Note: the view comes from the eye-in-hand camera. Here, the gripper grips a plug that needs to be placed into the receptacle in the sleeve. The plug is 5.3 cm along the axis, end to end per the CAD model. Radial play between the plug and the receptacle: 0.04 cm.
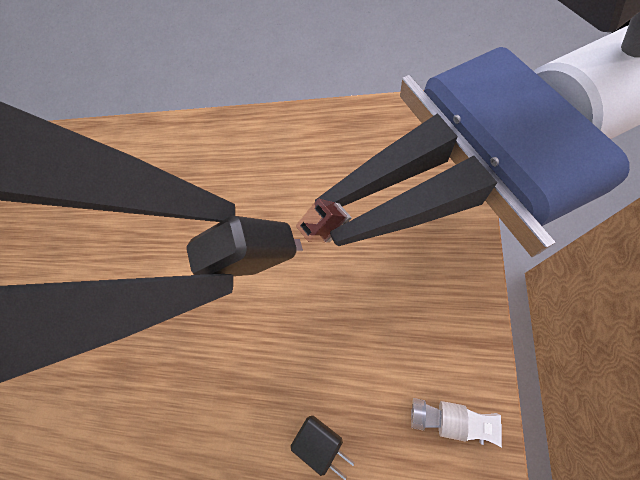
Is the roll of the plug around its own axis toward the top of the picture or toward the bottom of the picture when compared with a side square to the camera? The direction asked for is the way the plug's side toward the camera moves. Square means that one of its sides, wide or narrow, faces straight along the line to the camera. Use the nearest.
Up
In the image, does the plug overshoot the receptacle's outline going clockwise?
Yes.
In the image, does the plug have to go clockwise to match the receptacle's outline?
No.
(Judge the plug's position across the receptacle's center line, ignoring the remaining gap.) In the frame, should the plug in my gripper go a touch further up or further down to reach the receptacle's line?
up
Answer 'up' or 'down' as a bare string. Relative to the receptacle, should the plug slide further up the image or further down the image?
up
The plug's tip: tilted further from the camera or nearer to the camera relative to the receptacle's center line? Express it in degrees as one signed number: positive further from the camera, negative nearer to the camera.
0
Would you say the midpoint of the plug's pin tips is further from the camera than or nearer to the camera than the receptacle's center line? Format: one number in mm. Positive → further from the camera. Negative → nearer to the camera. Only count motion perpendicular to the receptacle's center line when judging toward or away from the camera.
+9
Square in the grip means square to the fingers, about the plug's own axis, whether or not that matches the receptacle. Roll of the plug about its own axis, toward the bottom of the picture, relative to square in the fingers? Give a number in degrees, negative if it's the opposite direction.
-21
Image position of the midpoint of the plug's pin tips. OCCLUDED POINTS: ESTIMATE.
[291, 249]
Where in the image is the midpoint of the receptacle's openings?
[312, 220]
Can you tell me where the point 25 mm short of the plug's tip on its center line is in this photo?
[259, 249]
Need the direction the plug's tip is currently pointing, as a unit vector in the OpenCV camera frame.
[0.52, 0.03, 0.85]
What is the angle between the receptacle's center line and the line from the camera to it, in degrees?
33
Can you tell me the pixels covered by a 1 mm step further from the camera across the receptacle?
1.6
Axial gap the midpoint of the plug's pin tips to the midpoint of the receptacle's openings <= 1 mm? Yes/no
No
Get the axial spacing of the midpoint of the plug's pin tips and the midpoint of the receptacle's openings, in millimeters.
6
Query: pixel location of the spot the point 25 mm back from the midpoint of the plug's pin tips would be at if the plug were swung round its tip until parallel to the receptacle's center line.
[259, 249]
